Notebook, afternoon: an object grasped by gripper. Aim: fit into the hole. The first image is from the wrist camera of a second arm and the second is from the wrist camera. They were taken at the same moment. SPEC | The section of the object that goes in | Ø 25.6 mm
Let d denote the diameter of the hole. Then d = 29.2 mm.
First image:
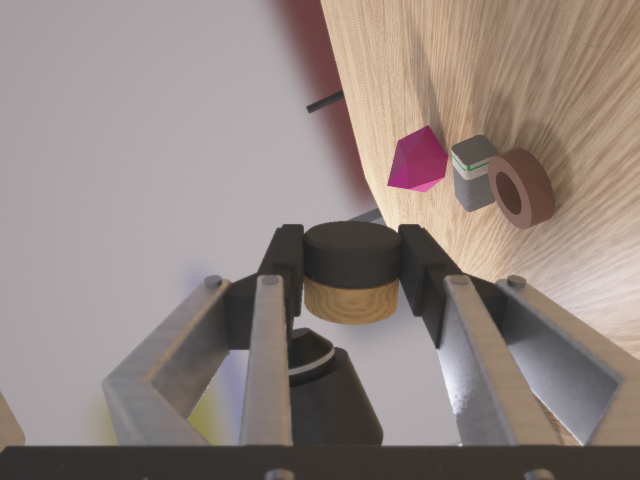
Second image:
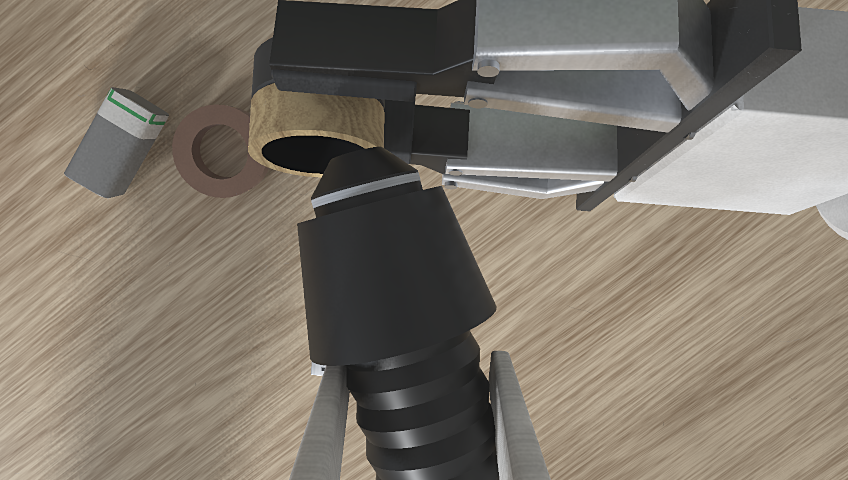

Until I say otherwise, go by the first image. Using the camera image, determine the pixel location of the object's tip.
(293, 333)

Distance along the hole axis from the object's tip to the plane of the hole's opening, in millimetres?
7.2 mm

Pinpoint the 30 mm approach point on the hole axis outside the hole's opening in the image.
(348, 366)

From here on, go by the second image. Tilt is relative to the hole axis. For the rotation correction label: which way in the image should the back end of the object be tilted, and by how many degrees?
Left, 17°

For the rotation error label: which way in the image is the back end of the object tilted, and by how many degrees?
Right, 17°

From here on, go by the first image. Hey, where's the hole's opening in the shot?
(350, 300)

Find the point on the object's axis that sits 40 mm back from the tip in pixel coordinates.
(321, 437)

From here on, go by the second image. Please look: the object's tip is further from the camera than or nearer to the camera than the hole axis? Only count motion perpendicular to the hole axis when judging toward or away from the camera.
Nearer

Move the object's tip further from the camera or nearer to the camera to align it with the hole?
Further

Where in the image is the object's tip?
(356, 153)

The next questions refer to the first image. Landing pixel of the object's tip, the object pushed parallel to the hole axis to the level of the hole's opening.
(293, 316)

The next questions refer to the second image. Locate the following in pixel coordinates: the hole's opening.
(317, 156)

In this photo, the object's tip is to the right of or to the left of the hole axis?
Right

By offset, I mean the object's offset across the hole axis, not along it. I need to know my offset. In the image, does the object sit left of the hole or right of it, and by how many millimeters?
Right of it, 9.6 mm

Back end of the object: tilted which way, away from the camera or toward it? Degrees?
Away from the camera, 14°

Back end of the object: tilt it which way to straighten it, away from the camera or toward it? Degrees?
Toward the camera, 14°

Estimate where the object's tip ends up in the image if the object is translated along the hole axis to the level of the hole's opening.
(357, 124)

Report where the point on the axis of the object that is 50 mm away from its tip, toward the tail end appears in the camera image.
(411, 358)
